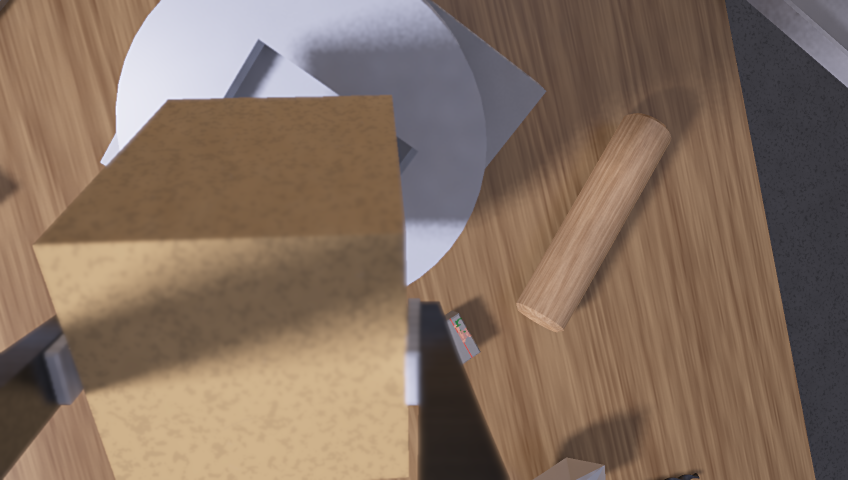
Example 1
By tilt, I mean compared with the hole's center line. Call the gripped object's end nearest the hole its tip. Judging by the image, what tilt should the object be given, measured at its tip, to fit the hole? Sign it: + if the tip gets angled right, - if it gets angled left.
4°
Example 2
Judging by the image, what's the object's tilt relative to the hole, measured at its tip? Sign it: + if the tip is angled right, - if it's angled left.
-4°
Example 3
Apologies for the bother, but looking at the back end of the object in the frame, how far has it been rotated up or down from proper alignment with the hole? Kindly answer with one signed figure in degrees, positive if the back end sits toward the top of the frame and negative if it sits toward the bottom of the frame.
-7°
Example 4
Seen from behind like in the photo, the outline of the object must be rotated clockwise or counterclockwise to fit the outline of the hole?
clockwise
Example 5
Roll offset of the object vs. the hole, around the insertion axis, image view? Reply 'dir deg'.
ccw 36
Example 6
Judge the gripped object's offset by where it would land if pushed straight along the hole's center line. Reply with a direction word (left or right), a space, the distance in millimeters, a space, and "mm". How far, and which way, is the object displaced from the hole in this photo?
right 7.4 mm
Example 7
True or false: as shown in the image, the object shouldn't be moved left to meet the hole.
False
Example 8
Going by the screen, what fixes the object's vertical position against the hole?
Bring it lower
